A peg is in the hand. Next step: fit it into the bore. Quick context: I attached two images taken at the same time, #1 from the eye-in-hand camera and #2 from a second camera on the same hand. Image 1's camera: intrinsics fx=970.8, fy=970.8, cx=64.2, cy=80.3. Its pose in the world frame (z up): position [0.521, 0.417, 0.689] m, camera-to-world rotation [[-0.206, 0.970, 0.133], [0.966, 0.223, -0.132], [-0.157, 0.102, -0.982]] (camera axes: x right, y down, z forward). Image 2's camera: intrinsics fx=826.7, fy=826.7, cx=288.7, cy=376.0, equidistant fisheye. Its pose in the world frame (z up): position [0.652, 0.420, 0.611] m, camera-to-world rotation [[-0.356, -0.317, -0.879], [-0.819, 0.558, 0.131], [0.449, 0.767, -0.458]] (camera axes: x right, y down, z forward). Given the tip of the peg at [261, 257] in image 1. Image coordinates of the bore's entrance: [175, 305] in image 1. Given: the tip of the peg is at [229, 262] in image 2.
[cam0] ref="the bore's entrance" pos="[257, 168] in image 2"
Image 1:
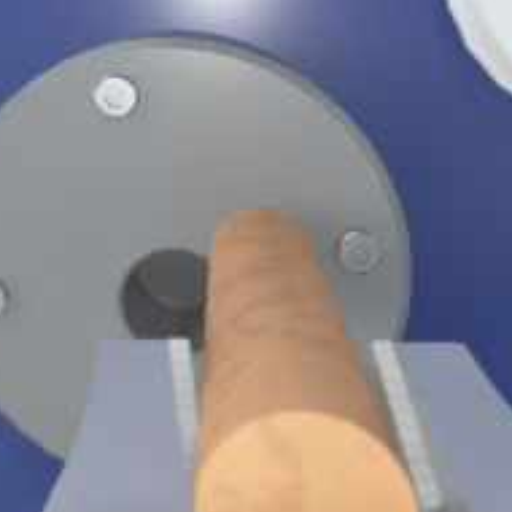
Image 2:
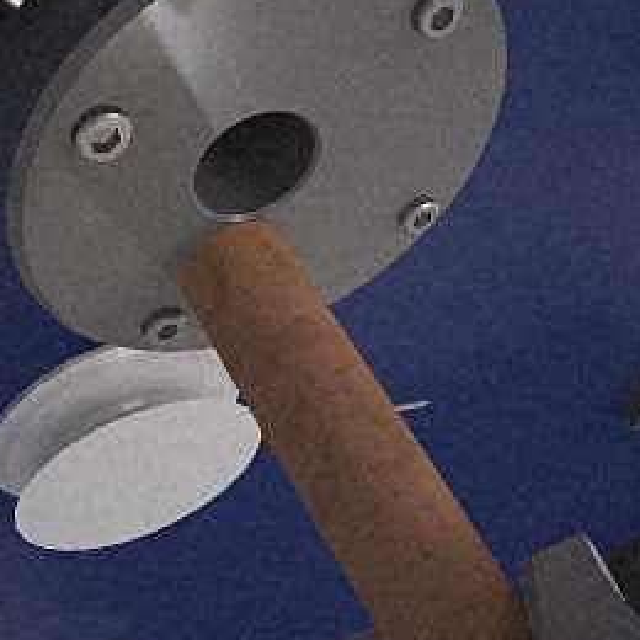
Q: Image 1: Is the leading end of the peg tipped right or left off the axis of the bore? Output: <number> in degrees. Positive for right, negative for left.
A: 0
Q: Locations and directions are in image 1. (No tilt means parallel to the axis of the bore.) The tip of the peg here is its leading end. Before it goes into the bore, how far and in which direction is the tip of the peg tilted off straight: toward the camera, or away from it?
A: 3° away from the camera
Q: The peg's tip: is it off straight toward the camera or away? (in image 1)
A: Away, by 3°.
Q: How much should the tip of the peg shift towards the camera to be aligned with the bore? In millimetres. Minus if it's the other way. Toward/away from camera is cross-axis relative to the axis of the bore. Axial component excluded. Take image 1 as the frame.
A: -8.4
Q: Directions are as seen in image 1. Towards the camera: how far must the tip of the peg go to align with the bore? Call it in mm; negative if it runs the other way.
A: -8.4
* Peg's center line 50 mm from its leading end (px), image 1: [281, 375]
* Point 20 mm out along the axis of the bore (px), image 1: [169, 354]
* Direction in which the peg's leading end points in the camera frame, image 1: [0.16, -0.06, 0.99]
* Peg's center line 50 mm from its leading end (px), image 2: [425, 577]
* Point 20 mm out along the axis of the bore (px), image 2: [333, 279]
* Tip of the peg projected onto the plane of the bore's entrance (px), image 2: [225, 255]
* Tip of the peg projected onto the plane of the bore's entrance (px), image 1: [261, 254]
